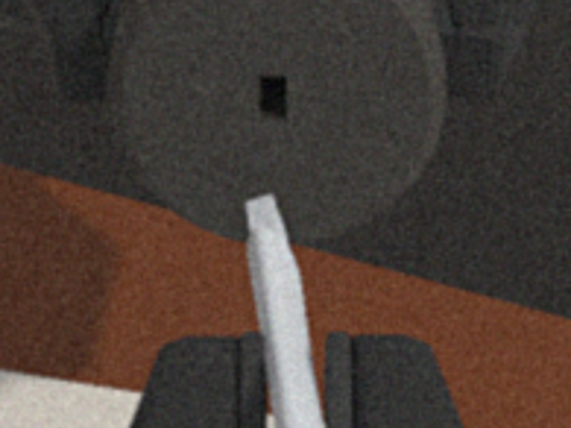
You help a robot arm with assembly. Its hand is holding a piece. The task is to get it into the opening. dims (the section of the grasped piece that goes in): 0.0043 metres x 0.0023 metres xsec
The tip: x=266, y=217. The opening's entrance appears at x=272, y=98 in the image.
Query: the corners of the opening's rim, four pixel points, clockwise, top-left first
x=258, y=76, x=286, y=75, x=286, y=119, x=259, y=120
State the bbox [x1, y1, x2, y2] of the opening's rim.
[258, 75, 286, 120]
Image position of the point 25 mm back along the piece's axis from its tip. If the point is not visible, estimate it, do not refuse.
x=295, y=404
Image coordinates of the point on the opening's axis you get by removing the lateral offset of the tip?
x=269, y=235
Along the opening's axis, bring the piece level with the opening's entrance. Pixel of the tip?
x=269, y=81
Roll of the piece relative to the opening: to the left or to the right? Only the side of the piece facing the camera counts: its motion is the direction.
Left
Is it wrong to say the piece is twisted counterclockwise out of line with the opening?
No
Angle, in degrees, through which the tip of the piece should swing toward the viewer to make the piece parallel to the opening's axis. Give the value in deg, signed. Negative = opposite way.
0
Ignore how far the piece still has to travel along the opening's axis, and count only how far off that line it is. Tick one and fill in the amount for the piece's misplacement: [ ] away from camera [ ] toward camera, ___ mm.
Toward camera, 1.8 mm
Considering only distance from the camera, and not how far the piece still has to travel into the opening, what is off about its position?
It is too close to the camera
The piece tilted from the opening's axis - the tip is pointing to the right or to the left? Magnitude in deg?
Left, 6 degrees
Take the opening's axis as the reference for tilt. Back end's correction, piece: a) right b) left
b
